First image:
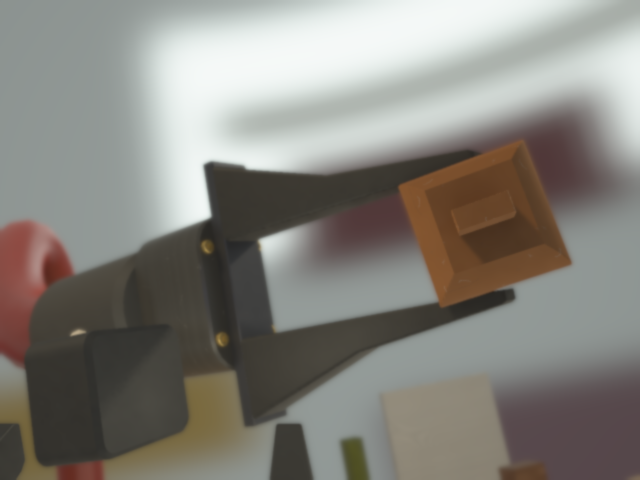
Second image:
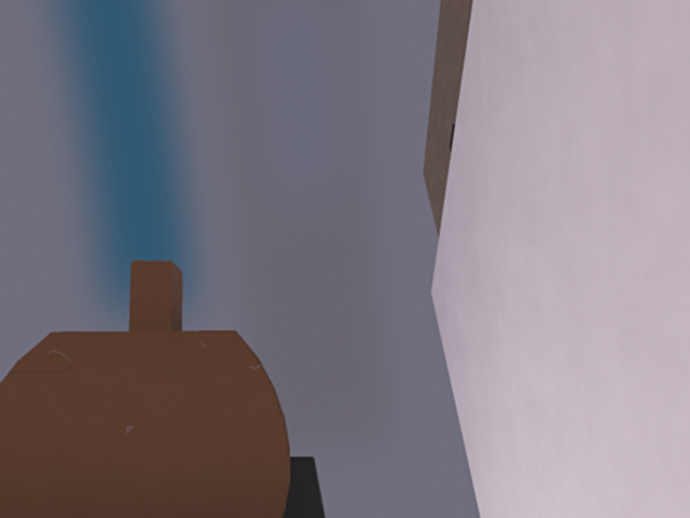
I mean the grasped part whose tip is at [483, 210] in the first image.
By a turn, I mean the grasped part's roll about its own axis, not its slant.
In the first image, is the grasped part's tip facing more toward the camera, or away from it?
toward
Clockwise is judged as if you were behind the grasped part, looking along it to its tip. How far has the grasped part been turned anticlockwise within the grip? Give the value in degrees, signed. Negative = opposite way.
-8
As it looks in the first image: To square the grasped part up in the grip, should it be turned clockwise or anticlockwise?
clockwise
